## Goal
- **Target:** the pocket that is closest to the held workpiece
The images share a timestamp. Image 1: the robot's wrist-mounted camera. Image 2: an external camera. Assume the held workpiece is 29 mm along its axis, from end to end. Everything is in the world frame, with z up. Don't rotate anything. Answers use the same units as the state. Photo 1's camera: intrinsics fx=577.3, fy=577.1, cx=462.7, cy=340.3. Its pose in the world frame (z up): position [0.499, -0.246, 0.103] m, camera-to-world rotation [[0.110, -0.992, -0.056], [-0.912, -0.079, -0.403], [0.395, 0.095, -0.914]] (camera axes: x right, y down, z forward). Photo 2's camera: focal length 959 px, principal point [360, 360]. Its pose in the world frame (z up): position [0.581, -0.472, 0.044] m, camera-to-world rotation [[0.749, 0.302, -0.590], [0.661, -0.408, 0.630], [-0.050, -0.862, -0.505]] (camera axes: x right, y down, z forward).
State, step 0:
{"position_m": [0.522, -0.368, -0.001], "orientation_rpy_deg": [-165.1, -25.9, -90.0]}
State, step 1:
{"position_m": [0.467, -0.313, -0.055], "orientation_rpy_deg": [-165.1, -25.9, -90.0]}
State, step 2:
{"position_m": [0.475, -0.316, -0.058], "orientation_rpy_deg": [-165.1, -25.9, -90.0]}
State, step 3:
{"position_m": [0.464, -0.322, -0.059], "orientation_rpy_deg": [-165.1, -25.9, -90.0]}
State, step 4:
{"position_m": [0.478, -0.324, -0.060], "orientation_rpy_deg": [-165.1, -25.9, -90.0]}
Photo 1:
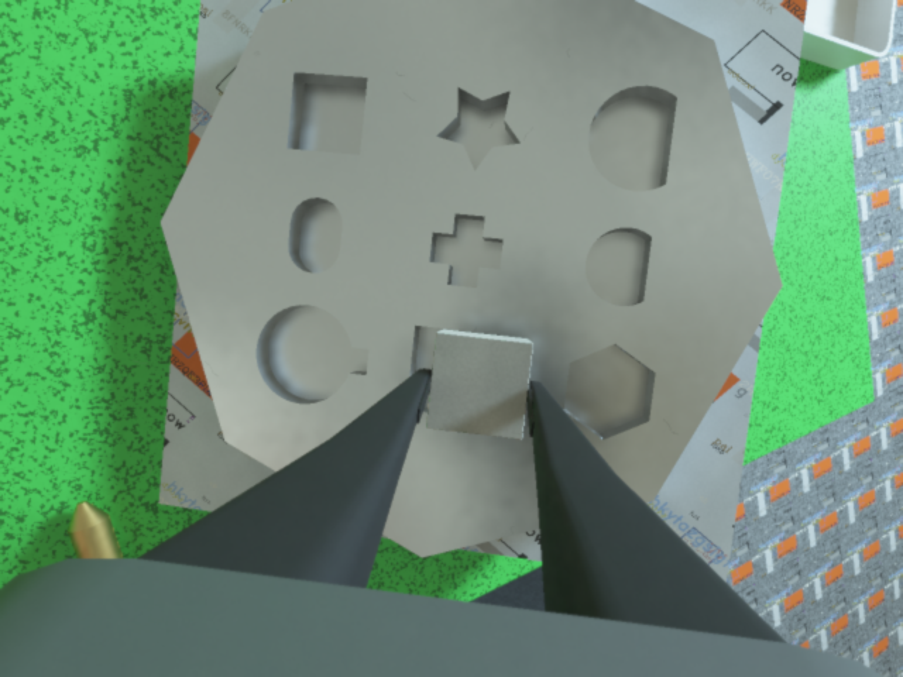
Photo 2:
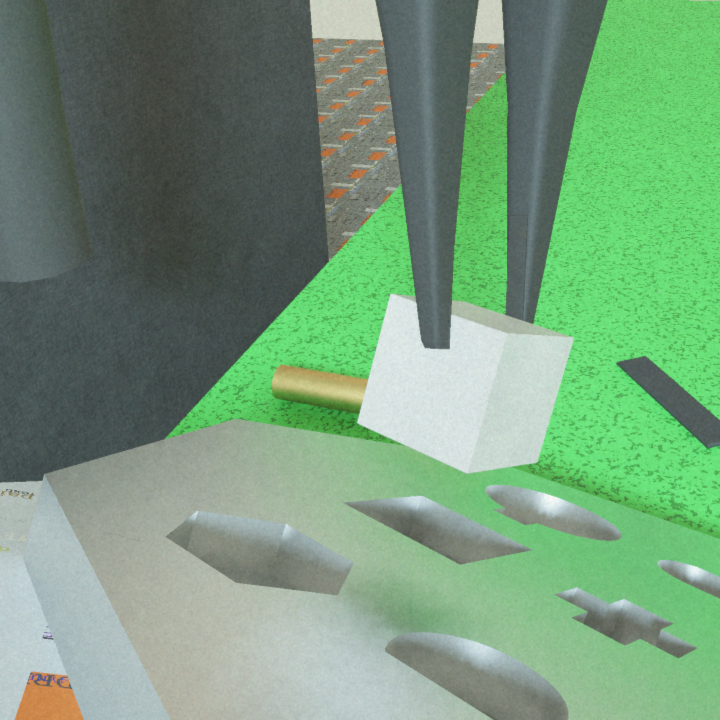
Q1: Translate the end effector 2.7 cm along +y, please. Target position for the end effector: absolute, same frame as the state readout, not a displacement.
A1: [0.478, -0.297, -0.060]
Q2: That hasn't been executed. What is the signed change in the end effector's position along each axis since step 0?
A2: [-0.044, 0.044, -0.059]
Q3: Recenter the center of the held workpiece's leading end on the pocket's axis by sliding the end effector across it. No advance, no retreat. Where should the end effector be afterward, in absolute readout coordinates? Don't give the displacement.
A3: [0.475, -0.313, -0.066]
